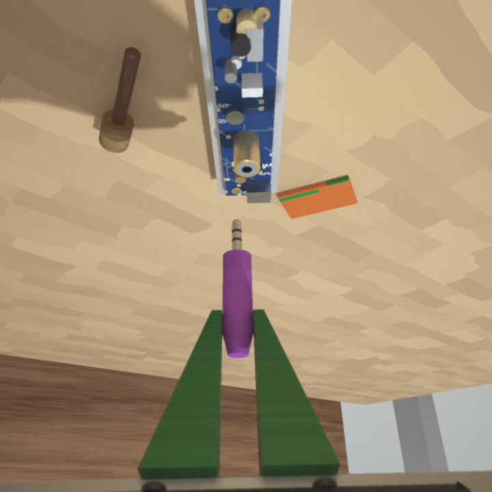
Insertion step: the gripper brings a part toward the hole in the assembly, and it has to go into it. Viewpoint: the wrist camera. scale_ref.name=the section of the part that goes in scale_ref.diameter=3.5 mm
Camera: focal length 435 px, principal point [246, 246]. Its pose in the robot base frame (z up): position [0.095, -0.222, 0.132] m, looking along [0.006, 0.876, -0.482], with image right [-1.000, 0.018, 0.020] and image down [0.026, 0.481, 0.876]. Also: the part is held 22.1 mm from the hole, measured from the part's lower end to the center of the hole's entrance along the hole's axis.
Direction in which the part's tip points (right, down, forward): [-0.02, -0.88, 0.48]

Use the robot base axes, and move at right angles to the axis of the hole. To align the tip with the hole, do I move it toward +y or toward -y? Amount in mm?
-y, 1.0 mm
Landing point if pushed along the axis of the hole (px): [236, 171]

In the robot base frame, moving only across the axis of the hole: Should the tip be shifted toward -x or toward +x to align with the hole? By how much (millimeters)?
-x, 4.1 mm
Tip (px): [236, 221]
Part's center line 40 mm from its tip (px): [237, 330]

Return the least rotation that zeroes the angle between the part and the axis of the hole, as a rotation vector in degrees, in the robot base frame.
[0, 0, 0]

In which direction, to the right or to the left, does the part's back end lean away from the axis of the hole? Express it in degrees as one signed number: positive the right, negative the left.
0
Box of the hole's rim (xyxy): [241, 166, 252, 172]

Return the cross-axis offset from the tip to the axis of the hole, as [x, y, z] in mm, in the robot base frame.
[-4.1, -1.0, 0.0]
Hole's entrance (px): [246, 169]

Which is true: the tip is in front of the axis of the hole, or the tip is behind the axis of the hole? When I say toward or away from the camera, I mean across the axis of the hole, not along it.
Behind
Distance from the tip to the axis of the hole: 4.3 mm
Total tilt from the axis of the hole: 0 degrees
